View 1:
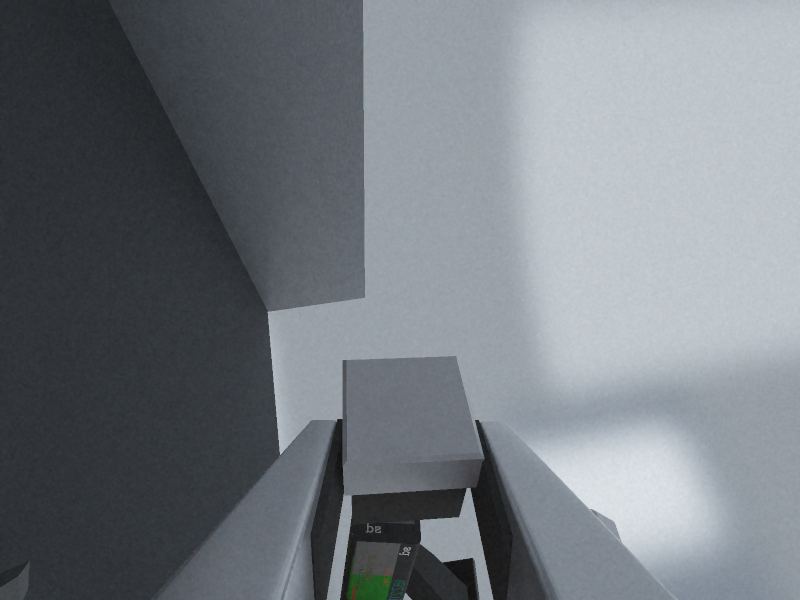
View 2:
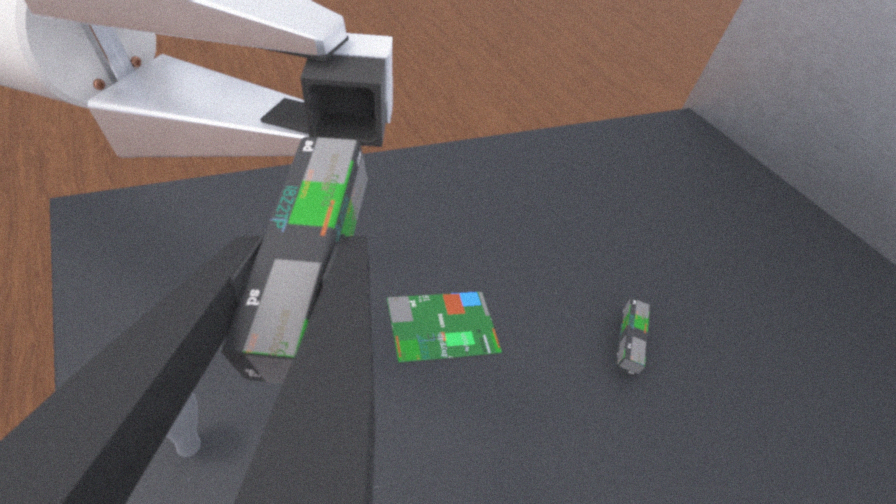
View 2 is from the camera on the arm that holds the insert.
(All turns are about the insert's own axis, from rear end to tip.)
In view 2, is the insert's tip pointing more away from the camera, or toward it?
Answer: Away

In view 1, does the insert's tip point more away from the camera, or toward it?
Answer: Toward
